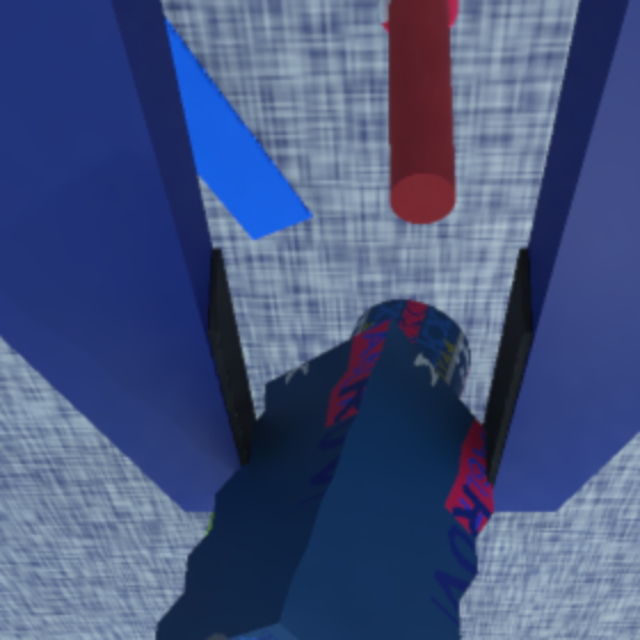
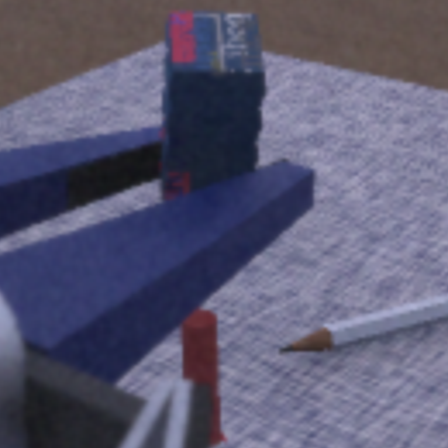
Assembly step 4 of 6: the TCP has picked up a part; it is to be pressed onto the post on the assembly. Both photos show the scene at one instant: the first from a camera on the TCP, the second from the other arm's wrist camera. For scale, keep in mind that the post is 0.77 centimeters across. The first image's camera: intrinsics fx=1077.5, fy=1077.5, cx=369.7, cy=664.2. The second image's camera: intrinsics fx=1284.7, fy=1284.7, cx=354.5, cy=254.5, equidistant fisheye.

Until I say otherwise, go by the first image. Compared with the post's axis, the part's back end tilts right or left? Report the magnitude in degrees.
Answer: 14.0° left
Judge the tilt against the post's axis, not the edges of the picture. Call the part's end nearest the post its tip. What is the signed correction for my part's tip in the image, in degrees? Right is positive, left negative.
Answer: -14.0°
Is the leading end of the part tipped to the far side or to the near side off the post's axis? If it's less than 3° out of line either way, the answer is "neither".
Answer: far side
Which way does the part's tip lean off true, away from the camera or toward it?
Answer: Away
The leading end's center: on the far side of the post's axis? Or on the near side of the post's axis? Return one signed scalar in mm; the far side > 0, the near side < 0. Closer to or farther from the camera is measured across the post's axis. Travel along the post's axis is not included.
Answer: -0.1
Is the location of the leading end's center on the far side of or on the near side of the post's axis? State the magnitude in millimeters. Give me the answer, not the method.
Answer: 0.1 mm to the near side
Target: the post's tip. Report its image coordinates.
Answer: (422, 199)
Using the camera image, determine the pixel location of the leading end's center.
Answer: (411, 349)
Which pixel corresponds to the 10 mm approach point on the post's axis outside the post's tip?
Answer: (424, 268)
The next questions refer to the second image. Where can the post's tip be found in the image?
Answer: (198, 318)
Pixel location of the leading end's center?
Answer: (201, 229)
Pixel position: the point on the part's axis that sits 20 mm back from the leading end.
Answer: (207, 153)
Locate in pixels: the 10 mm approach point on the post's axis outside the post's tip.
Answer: (197, 275)
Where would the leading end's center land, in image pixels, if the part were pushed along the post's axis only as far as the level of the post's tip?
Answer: (204, 320)
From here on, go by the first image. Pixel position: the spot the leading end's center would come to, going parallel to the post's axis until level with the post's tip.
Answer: (409, 199)
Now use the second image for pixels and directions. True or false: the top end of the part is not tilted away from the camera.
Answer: True
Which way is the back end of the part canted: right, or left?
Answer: It's canted right.
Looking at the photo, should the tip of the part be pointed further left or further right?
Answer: It should be pointed further right.
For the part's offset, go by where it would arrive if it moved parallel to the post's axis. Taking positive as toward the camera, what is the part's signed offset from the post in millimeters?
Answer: +1.0 mm
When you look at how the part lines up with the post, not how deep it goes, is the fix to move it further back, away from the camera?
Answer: Yes
